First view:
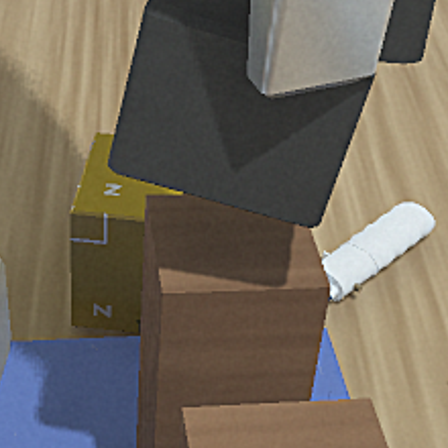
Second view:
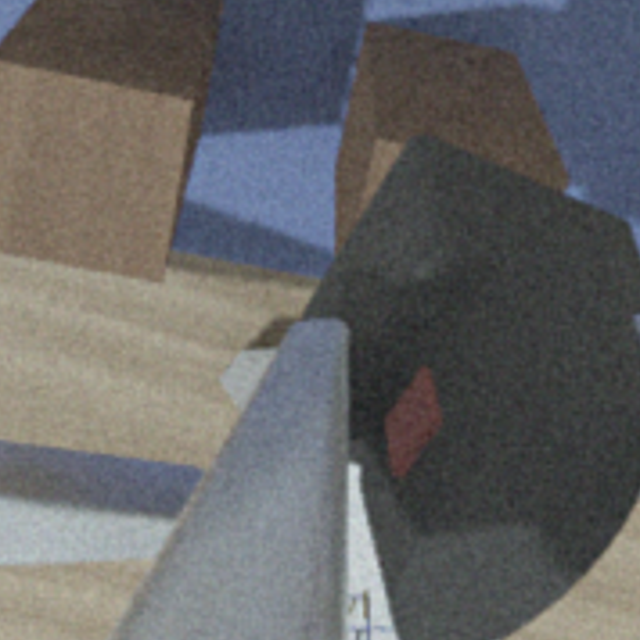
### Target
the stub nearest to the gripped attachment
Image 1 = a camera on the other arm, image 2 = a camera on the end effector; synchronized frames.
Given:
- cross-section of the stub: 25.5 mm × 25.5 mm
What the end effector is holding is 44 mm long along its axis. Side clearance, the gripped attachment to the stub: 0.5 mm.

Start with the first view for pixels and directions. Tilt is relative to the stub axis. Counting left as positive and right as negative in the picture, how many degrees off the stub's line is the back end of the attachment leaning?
-11°

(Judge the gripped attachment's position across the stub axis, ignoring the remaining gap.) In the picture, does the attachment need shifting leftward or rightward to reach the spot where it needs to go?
It needs shifting rightward.

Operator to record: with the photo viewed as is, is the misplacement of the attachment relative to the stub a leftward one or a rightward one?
Leftward

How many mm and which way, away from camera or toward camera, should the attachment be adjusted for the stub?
1.0 mm away from the camera.

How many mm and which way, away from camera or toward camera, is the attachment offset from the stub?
1.0 mm toward the camera.

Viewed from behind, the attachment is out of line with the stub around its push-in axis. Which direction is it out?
Clockwise

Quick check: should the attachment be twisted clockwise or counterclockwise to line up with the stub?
counterclockwise

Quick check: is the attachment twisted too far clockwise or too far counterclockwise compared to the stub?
clockwise

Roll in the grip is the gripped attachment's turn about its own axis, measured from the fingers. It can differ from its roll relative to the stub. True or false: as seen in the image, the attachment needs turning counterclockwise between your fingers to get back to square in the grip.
True

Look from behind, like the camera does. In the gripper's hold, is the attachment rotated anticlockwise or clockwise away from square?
It's rotated clockwise by 28 degrees.

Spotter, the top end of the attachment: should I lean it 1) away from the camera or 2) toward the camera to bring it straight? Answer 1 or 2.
2
